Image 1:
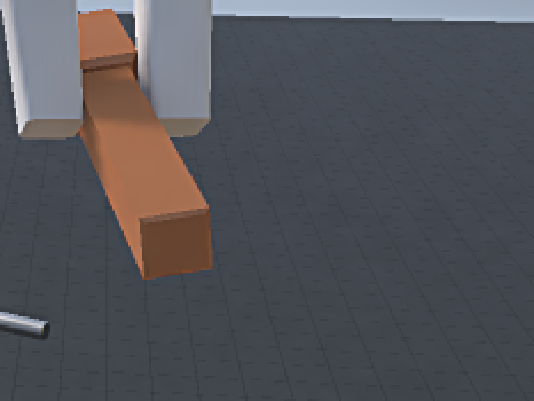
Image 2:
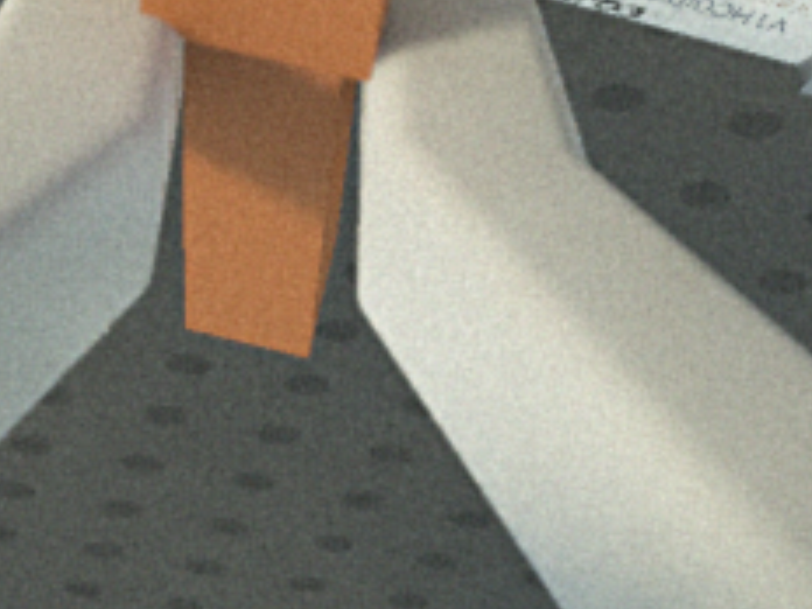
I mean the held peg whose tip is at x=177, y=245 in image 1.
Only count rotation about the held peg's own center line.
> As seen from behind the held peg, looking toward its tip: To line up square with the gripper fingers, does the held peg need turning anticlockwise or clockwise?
Anticlockwise
